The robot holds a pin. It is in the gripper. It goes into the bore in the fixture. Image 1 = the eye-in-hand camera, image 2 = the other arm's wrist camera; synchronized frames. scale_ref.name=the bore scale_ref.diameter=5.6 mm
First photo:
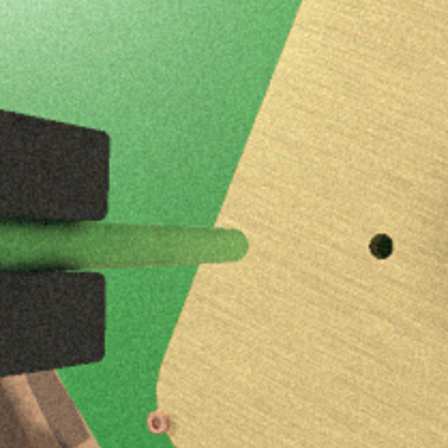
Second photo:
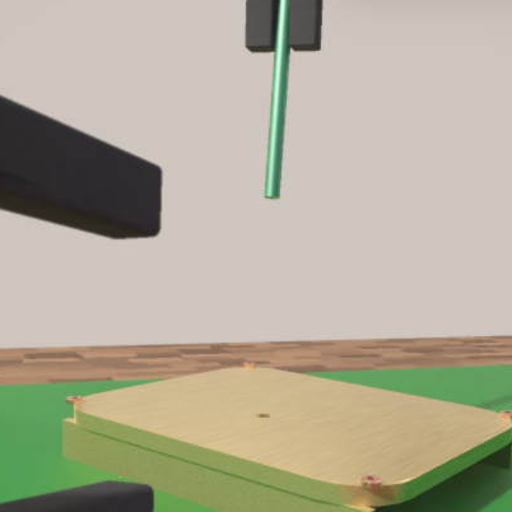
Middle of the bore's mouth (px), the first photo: [381, 246]
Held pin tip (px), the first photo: [233, 245]
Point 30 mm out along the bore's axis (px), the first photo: [332, 246]
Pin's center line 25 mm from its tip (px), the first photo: [163, 245]
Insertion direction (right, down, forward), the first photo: [0.43, 0.01, 0.90]
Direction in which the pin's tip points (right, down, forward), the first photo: [0.33, 0.01, 0.94]
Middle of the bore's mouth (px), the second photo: [263, 415]
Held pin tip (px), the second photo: [271, 198]
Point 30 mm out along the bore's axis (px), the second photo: [266, 327]
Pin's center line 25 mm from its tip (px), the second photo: [277, 118]
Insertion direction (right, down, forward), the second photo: [-0.04, 0.98, 0.18]
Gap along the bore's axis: 71.6 mm
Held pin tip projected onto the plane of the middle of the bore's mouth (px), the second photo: [263, 415]
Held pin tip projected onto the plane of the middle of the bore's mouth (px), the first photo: [381, 246]
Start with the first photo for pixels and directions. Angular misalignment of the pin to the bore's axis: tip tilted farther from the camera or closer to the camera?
Farther
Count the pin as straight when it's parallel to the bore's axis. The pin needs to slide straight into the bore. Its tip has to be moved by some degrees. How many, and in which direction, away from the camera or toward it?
7 degrees, toward the camera.
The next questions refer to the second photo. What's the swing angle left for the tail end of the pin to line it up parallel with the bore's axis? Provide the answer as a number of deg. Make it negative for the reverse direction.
+2
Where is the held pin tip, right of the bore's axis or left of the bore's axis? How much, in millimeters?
0.0 mm
